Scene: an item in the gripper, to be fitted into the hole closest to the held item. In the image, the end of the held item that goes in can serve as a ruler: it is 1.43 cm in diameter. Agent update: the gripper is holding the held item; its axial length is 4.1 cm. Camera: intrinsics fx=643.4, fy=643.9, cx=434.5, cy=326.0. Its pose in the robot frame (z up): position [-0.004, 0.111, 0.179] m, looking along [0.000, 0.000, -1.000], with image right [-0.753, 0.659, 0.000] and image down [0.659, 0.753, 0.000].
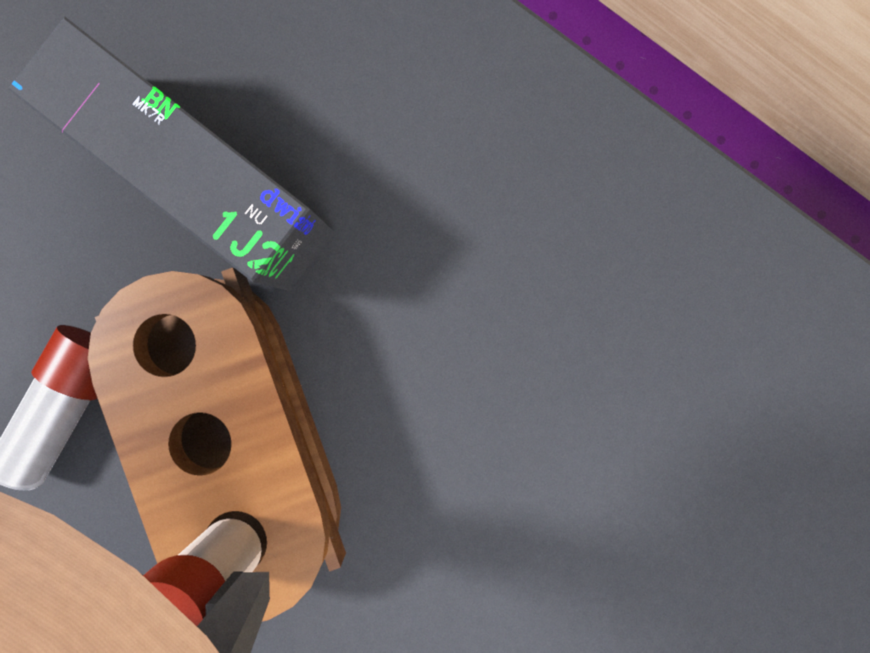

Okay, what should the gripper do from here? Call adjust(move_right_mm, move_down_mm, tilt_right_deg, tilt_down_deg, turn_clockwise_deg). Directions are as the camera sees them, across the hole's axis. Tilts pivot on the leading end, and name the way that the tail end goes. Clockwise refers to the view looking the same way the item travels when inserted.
adjust(-0.1, -0.3, 0, 0, 0)

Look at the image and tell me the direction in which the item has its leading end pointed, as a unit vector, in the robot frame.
[0.00, 0.00, -1.00]

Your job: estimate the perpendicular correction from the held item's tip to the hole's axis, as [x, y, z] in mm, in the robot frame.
[-0.1, -0.3, 0.0]

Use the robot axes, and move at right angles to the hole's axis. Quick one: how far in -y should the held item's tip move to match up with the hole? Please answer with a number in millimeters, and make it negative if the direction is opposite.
0.3
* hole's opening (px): (235, 542)
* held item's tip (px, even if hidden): (231, 548)
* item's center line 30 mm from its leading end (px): (180, 603)
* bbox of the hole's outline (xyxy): [203, 511, 267, 574]
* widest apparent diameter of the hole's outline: 63 px
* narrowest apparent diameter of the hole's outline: 63 px
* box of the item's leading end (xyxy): [204, 520, 259, 575]
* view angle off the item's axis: 25°
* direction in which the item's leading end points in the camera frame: [0.00, 0.00, 1.00]
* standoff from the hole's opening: 3.1 mm
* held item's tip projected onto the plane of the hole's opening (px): (235, 543)
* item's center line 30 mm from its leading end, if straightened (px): (180, 603)
